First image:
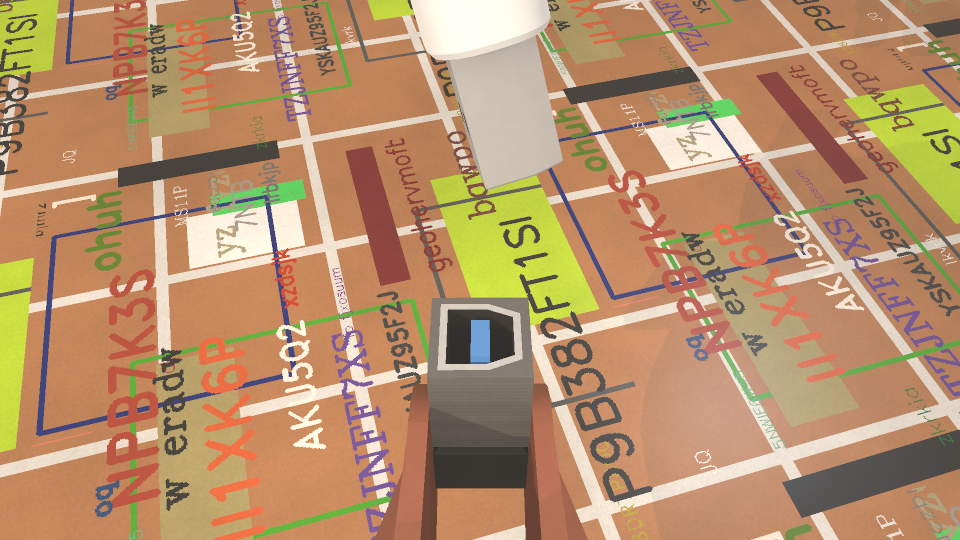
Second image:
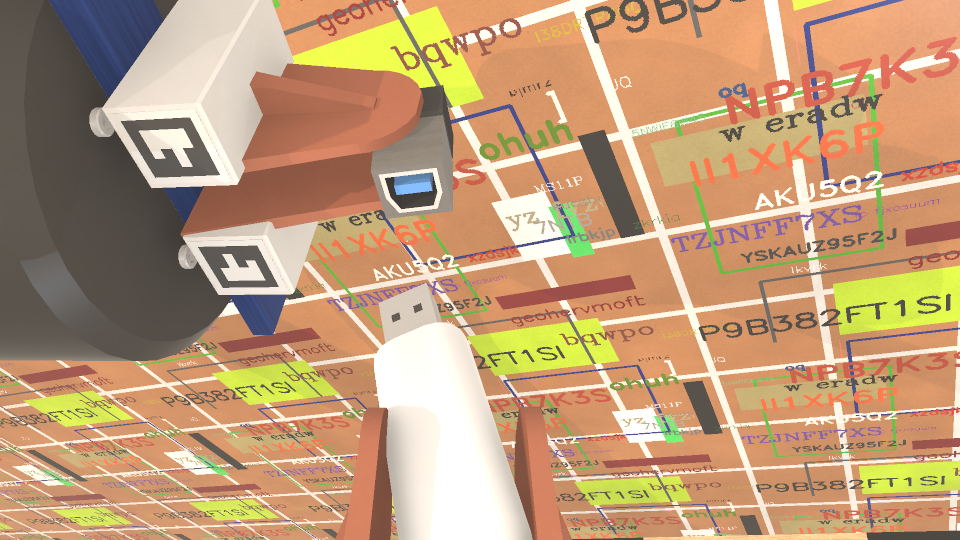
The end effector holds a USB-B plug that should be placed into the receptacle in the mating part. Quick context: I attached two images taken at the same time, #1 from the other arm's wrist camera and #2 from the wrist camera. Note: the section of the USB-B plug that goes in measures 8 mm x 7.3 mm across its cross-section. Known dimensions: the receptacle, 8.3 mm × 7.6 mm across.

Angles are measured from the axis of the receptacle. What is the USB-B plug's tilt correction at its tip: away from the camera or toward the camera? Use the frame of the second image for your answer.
The tip needs 18° toward the camera.
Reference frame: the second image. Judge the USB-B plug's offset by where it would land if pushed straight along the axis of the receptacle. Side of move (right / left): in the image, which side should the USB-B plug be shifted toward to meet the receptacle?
Left
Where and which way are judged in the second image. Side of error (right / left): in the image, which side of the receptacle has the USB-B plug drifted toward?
Right
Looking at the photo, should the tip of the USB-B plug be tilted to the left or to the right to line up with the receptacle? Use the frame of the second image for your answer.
To the right.
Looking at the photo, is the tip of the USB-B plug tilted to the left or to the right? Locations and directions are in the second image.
To the left.
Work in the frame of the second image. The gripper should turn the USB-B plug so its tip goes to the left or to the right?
So the tip goes to the right.
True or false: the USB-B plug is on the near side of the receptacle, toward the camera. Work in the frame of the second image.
False
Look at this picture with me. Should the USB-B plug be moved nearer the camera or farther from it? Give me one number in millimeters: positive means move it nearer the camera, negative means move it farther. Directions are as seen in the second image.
+3.5 mm
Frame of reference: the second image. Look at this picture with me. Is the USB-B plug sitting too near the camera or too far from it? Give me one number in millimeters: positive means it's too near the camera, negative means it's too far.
-3.5 mm
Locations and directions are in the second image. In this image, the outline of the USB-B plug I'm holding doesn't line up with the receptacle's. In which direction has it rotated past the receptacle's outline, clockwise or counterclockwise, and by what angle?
Counterclockwise, 10°.
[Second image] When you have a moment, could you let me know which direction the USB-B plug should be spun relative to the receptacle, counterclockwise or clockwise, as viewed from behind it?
Clockwise
